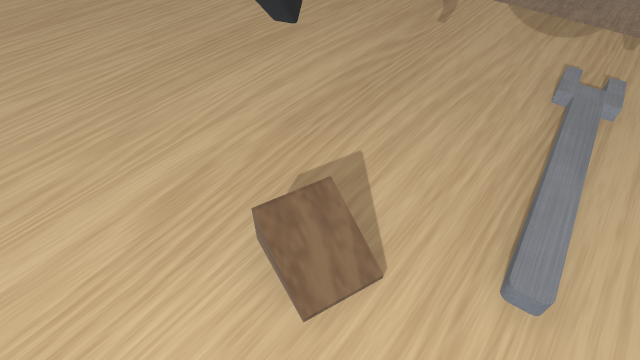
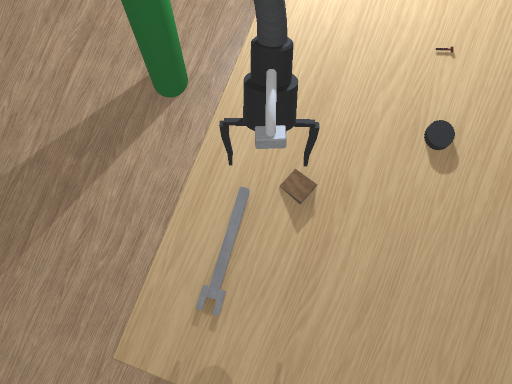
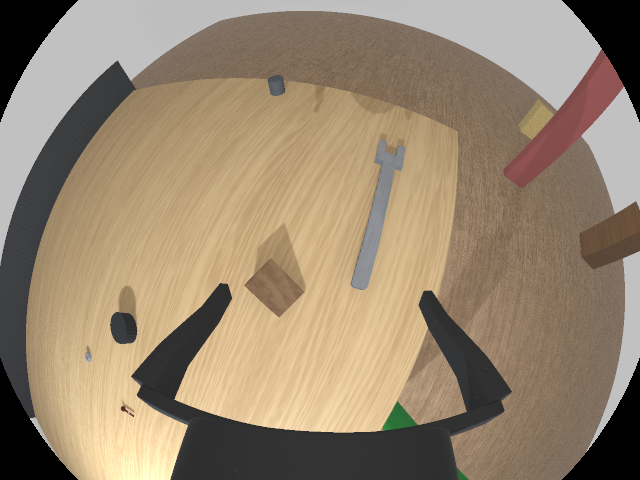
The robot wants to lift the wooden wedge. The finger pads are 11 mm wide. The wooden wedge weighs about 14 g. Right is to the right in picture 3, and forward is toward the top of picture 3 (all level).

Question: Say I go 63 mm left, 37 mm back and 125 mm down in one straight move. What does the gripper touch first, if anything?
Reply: The table
